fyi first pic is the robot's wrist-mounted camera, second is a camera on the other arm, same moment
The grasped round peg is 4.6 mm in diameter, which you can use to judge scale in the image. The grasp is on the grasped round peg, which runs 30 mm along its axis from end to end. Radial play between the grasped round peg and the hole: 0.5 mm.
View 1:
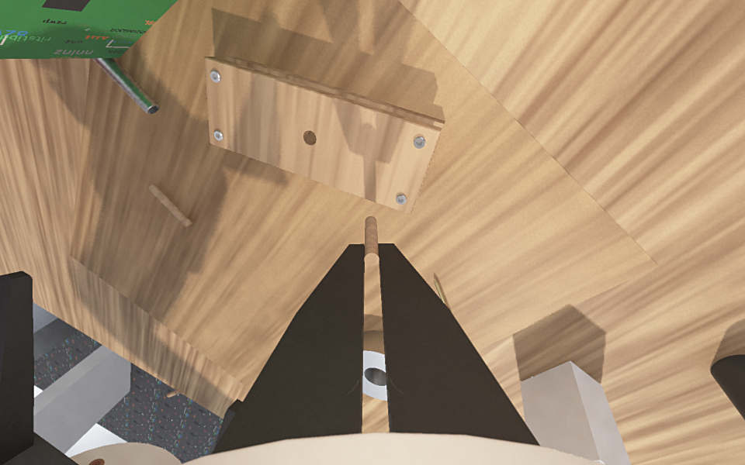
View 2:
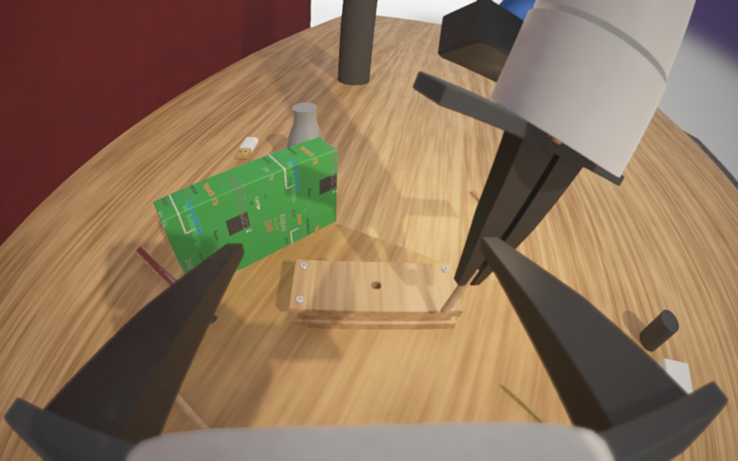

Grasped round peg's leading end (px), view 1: [370, 221]
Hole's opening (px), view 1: [309, 138]
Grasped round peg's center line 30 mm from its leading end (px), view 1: [371, 259]
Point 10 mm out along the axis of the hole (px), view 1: [296, 144]
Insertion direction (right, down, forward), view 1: [0.29, -0.48, 0.83]
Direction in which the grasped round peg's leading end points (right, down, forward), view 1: [-0.01, -0.42, 0.91]
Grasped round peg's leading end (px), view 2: [444, 311]
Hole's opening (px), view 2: [376, 285]
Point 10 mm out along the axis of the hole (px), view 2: [377, 273]
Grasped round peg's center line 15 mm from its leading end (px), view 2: [458, 291]
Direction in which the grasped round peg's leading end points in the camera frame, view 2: [-0.33, 0.79, 0.52]
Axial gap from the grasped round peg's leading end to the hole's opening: 6.9 mm
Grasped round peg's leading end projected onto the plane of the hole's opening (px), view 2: [440, 318]
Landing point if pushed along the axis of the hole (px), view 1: [375, 213]

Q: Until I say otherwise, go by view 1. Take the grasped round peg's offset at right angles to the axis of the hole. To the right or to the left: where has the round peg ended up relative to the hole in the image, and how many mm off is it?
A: To the right, 27.0 mm

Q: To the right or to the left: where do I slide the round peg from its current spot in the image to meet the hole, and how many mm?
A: To the left, 27.0 mm

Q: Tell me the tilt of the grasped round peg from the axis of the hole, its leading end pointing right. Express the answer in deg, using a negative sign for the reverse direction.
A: -17

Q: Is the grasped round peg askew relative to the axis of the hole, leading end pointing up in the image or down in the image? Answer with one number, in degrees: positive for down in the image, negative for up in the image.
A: 5

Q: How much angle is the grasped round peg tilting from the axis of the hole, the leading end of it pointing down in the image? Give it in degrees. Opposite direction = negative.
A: 5

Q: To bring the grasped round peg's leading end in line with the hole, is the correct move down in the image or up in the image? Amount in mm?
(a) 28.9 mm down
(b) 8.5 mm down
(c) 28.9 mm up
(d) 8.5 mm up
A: c

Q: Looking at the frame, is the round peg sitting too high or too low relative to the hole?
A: Too low

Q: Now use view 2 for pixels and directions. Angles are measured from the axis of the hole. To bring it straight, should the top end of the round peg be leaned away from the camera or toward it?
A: Lean it 14 degrees toward the camera.
